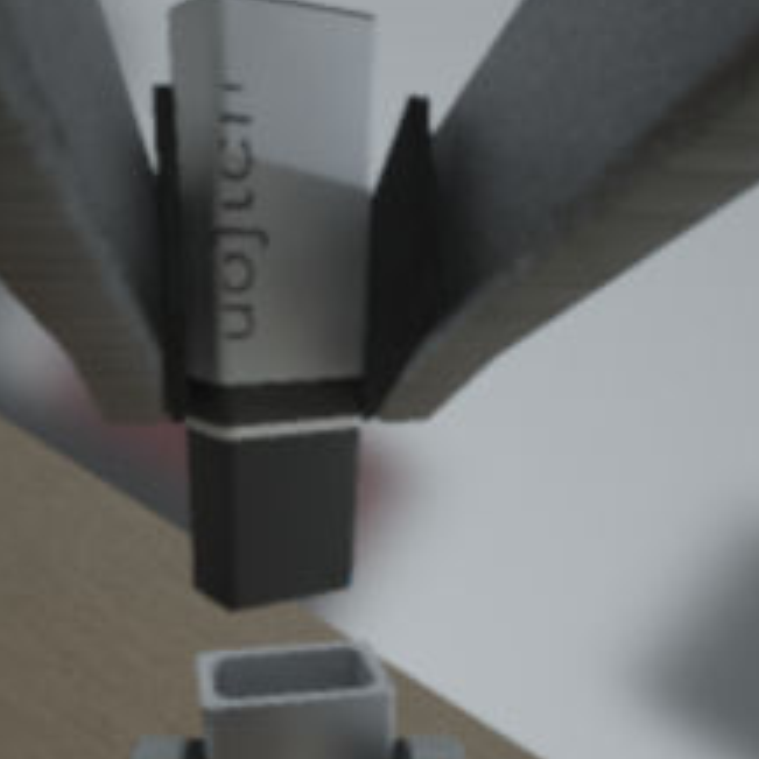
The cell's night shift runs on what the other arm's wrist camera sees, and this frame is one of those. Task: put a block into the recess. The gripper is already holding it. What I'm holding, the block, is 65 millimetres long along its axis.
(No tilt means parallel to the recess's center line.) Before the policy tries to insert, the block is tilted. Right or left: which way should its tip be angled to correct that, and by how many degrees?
Right, 2 degrees
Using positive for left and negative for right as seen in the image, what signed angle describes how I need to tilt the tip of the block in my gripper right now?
-2°
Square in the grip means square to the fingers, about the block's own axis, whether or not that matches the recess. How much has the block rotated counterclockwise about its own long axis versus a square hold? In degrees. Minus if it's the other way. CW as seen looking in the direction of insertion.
23
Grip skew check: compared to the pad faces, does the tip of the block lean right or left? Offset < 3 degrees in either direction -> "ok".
ok
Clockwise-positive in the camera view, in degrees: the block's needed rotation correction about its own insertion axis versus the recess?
23°
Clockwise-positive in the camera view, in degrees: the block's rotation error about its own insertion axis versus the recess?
-23°
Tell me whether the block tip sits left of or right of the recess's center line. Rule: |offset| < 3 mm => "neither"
neither
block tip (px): (273, 588)
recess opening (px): (291, 671)
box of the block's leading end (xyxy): [193, 566, 353, 613]
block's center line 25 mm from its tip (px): (274, 404)
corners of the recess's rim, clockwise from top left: (209, 657), (358, 645), (379, 687), (215, 701)
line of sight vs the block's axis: 70 degrees
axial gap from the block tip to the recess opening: 14 mm
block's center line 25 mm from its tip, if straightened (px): (267, 404)
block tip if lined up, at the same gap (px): (289, 583)
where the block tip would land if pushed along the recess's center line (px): (277, 676)
